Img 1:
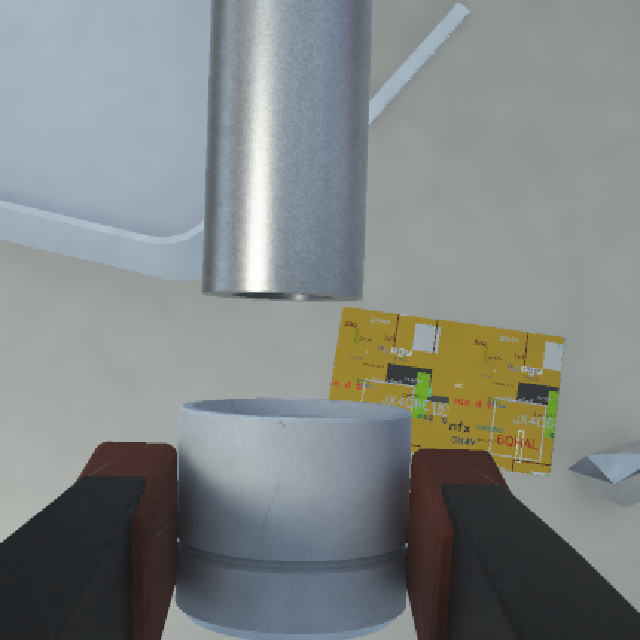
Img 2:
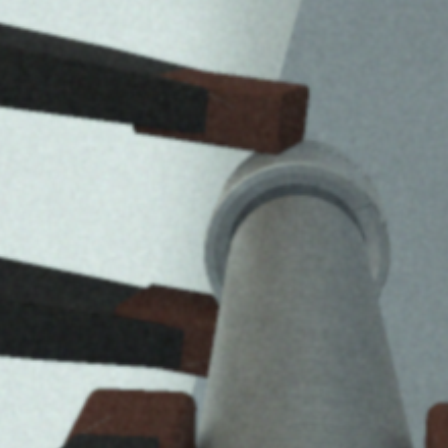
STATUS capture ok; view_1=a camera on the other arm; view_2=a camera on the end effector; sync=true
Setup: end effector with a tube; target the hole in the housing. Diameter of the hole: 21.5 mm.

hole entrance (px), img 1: [295, 407]
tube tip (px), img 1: [282, 296]
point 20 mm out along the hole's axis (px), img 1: [299, 244]
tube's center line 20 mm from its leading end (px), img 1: [287, 134]
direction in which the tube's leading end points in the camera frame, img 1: [-0.03, 1.00, 0.00]
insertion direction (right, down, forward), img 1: [-0.02, 1.00, 0.03]
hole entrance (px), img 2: [296, 255]
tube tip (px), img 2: [297, 263]
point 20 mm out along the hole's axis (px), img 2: [293, 287]
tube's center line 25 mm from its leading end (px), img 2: [299, 311]
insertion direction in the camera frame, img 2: [0.04, -0.23, 0.97]
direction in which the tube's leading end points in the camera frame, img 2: [0.01, -0.24, 0.97]
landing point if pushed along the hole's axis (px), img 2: [299, 243]
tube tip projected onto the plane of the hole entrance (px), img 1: [279, 406]
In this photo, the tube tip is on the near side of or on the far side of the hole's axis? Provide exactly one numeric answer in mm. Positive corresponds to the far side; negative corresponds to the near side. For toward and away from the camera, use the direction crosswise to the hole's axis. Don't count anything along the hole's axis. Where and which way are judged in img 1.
0
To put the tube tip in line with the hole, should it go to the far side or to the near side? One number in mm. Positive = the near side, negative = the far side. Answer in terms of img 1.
0
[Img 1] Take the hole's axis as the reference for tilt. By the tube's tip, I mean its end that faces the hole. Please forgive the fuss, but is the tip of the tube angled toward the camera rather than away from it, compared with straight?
Yes
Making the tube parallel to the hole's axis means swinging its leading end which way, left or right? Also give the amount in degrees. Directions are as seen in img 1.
right, 0.5°
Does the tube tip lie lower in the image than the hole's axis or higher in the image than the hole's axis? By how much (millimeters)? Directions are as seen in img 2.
higher, 2 mm
